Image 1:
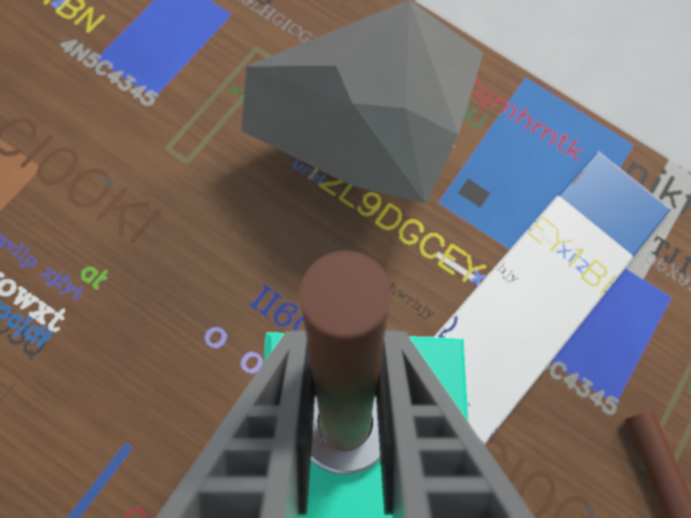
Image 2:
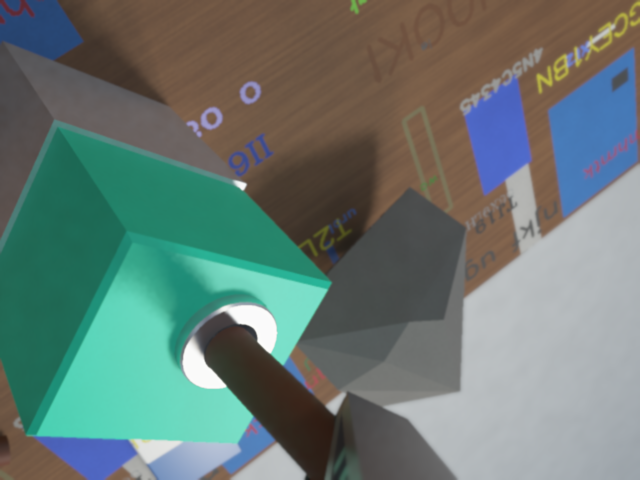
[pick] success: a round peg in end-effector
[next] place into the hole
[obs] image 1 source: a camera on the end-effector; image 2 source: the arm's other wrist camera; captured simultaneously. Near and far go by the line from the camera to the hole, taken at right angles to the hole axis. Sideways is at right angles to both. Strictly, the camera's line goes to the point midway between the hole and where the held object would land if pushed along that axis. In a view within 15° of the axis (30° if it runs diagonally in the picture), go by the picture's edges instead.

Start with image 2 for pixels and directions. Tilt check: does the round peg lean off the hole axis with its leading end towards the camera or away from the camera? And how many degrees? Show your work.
Leading end at (228, 349)
20 mm back along its center line: (299, 422)
If it were straight, that would be at (288, 436)
The difference has a component of 3.7 px towards the camera
At about 4.22 px/mm, that's 3.7 / 4.22 = 0.9 mm
Its rear end leans asin(0.9 / 20) = 3° that way, so its leading end points away from the camera
So: away, 3°
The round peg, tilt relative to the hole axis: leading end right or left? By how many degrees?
left, 7°
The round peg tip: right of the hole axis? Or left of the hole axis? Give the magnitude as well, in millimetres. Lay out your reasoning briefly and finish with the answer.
Leading end at (228, 349), hole at (231, 348)
Gap along the axis ≈ 0.6 mm
Pushed straight in, it lands at (226, 346)
Its miss has a component of 3.3 px left
Scale that way ≈ 6.41 px/mm
Offset = 3.3 / 6.41 = 0.5 mm
So: left, 0.5 mm
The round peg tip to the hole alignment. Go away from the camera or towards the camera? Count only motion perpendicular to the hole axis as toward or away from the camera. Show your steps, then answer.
Leading end at (228, 349), hole at (231, 348)
Gap along the axis ≈ 0.6 mm
Pushed straight in, it lands at (226, 346)
Its miss has a component of 3.7 px towards the camera
Scale that way ≈ 4.3 px/mm
Offset = 3.7 / 4.3 = 0.9 mm
So: away
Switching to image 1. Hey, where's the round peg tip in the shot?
(345, 426)
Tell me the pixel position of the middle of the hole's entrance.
(345, 421)
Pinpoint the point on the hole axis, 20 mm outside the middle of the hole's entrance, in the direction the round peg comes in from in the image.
(361, 399)
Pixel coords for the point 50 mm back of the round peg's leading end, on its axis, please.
(345, 341)
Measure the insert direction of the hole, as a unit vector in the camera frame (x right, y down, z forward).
[-0.12, 0.35, 0.93]
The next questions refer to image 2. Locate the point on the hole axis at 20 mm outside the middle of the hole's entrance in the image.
(291, 433)
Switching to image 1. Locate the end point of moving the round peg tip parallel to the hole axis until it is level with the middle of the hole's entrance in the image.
(345, 427)
